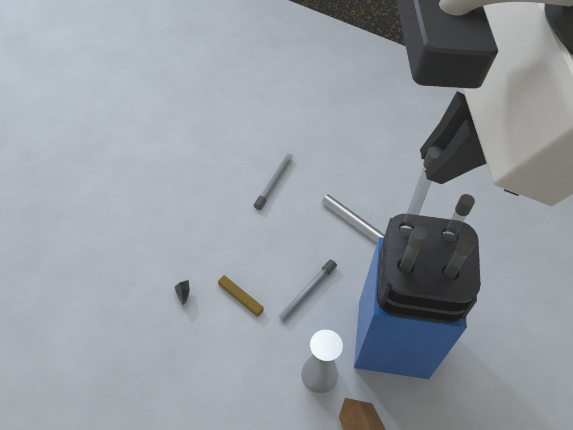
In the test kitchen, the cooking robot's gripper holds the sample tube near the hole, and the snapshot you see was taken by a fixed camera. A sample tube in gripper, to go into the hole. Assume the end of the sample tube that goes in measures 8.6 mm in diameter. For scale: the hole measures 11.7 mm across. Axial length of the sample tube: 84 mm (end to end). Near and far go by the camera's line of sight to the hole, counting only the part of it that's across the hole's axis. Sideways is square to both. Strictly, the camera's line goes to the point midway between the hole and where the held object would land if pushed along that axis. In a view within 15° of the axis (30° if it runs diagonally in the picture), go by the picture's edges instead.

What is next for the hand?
It's lined up and straight, so slide it straight in.

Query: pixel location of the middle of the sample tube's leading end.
[409, 222]

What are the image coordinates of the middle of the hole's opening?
[407, 228]

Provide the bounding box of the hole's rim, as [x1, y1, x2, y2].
[399, 222, 414, 235]

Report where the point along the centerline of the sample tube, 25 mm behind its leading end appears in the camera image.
[416, 204]

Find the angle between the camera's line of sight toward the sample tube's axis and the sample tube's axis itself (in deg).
35

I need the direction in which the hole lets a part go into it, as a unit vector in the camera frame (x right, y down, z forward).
[-0.03, 0.56, 0.83]

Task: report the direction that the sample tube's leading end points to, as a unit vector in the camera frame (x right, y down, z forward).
[-0.03, 0.56, 0.83]

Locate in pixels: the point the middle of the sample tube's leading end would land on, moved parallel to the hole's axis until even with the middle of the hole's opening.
[407, 227]
